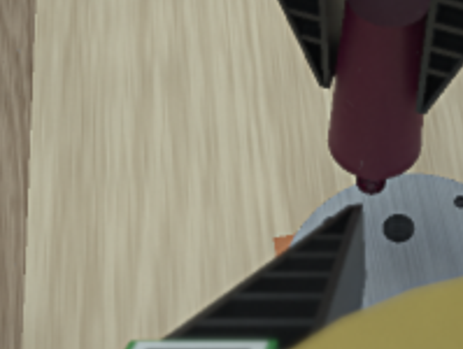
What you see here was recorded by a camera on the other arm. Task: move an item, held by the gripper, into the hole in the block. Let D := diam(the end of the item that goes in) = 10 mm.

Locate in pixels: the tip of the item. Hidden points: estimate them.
(371, 182)
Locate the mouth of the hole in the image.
(398, 228)
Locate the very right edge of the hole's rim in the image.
(414, 227)
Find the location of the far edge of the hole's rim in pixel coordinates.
(398, 213)
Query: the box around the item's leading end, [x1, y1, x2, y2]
[356, 170, 385, 195]
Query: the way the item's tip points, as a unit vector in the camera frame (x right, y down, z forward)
[-0.12, 0.49, 0.86]
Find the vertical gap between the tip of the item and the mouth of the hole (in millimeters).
26.9
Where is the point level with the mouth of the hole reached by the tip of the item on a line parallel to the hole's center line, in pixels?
(373, 220)
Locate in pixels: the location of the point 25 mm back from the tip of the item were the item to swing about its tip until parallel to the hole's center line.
(368, 140)
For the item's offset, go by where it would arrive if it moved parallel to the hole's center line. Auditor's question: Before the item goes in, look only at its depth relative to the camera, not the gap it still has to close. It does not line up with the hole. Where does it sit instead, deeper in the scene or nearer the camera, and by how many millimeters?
Deeper in the scene, 3.3 mm
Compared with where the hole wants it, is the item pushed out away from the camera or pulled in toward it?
Pushed out
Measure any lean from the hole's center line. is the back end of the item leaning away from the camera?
yes
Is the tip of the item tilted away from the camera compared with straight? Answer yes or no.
no
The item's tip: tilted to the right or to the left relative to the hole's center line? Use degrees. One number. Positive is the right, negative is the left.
-4.5
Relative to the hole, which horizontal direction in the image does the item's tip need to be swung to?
Right
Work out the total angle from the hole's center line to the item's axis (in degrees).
5.5
